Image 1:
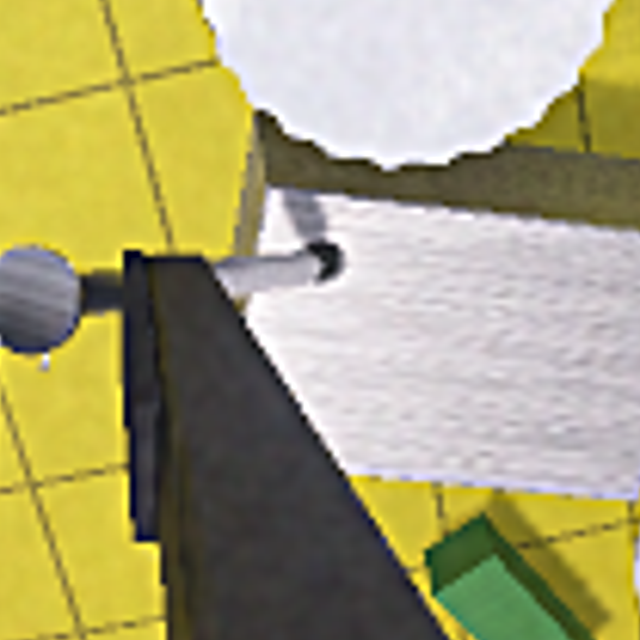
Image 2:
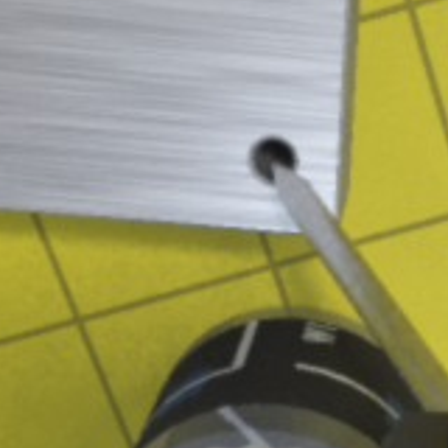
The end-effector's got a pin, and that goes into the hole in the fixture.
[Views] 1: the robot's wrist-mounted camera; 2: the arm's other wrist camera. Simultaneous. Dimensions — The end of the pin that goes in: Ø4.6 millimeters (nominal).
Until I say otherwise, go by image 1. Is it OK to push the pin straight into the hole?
Not yet. Swing the pin's rear end 20 degrees right and 29 degrees away from the camera, pivoting on its leading end. Then guide it straight in.
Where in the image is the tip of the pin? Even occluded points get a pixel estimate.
(320, 266)
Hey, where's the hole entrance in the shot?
(321, 262)
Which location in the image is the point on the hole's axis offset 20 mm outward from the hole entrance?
(336, 334)
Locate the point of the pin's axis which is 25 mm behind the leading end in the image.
(248, 274)
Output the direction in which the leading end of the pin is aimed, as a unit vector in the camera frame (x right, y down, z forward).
[0.48, -0.05, 0.87]
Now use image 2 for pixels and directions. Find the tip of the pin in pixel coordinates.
(274, 163)
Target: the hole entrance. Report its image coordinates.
(273, 161)
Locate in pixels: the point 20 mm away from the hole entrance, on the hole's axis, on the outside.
(255, 199)
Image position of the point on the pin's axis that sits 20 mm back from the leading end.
(335, 249)
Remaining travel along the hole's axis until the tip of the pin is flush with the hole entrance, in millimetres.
1.2 mm
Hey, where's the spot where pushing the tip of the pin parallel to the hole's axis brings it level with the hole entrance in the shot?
(275, 161)
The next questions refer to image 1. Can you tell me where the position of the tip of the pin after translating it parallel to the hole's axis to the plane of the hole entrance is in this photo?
(319, 262)
